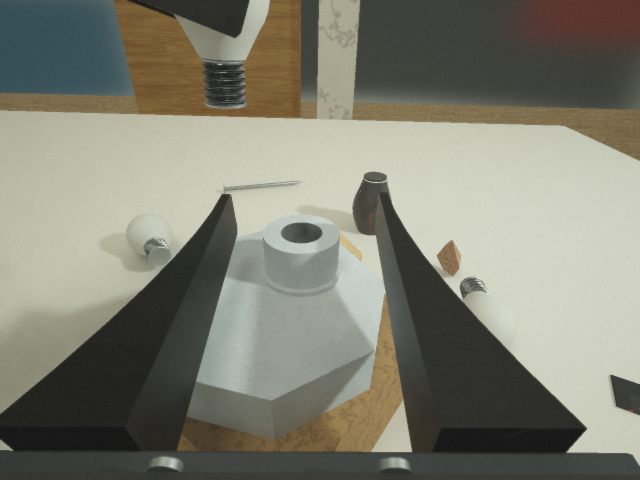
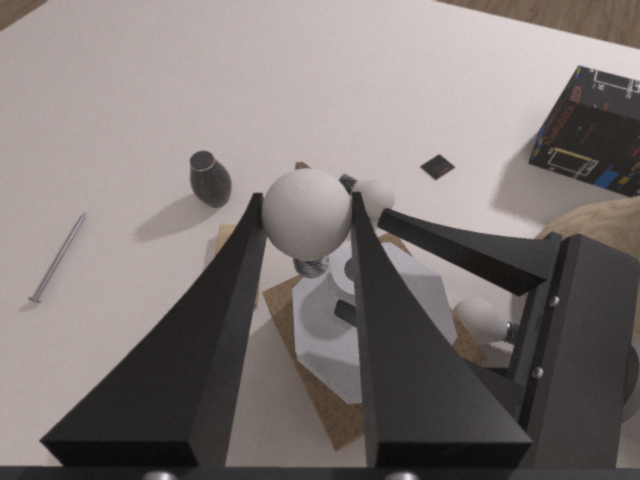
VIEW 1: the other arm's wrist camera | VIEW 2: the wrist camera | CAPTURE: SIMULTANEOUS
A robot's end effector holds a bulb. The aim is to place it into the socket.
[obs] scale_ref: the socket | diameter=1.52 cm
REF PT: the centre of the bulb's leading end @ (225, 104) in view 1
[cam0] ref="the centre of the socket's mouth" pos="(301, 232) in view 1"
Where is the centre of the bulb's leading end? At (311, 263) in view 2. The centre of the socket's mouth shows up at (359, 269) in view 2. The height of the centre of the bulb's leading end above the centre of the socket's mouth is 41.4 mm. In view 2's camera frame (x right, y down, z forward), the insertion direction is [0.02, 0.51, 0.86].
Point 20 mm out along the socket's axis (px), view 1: (301, 180)
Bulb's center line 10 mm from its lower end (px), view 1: (223, 72)
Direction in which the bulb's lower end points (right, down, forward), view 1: [-0.06, 0.86, 0.50]
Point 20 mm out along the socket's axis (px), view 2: (361, 249)
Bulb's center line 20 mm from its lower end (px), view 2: (308, 234)
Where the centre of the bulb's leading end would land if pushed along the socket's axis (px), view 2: (315, 303)
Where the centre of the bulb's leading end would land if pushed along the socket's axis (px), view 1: (237, 215)
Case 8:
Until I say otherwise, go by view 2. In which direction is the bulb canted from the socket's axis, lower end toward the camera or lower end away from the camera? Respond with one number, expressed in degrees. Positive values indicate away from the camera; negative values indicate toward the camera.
-3
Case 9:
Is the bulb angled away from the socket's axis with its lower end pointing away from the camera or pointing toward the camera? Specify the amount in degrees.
3° toward
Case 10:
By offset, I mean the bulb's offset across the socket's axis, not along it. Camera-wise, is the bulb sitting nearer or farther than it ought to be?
nearer
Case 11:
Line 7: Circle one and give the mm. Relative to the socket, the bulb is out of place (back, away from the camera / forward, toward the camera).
Forward, toward the camera, 18.8 mm
